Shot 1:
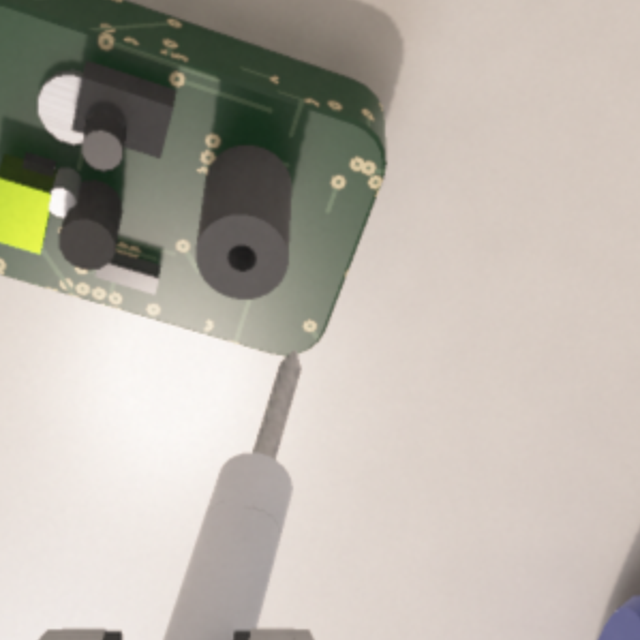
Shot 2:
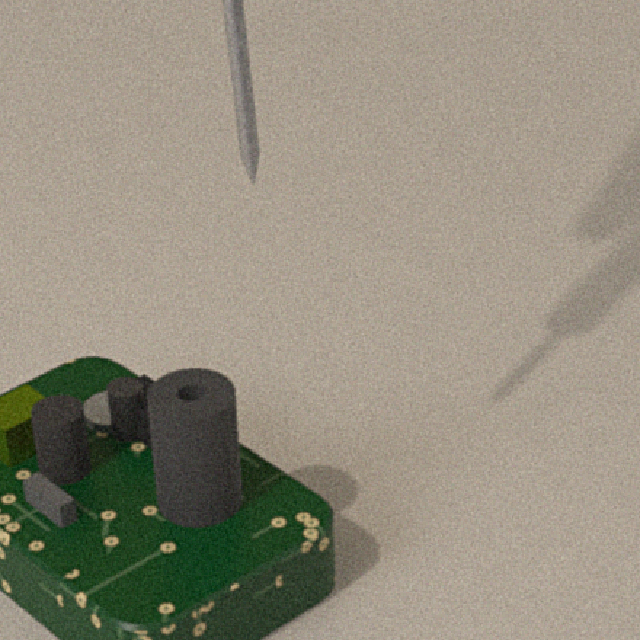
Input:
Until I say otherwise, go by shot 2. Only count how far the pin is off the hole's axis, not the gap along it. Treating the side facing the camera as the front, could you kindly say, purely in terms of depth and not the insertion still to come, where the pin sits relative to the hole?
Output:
Behind it
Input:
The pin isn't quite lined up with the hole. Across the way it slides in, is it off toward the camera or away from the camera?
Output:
away
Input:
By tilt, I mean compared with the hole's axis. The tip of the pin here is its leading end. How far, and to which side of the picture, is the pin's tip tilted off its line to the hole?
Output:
3° to the right
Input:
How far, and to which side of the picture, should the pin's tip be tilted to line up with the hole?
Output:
3° to the left
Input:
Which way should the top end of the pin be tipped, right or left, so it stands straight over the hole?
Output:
It should be tipped right.
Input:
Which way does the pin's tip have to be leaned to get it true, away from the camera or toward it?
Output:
Away
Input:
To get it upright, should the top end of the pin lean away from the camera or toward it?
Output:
toward
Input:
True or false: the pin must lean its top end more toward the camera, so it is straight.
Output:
True
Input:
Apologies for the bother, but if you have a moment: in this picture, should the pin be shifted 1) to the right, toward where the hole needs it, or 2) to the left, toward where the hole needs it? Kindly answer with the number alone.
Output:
2
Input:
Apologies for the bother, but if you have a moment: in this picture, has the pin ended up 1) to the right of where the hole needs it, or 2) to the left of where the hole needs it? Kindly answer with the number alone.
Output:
1
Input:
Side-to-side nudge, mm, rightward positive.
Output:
-8.4 mm
